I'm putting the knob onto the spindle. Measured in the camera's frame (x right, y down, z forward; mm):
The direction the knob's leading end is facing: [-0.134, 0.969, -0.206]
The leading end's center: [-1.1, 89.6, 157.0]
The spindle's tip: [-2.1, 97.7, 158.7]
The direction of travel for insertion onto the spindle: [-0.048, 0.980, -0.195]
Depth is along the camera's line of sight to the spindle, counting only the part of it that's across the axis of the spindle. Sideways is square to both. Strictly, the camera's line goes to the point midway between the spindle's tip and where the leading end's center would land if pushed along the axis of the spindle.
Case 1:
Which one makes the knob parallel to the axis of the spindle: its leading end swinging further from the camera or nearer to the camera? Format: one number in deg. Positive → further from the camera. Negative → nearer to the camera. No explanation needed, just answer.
1
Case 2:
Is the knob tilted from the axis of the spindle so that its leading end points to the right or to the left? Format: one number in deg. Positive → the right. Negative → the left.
-5
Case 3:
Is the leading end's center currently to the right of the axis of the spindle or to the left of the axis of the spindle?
right
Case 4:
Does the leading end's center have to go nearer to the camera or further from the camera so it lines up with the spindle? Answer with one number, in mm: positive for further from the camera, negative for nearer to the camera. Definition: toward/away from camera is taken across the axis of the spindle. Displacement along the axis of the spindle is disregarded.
3.2
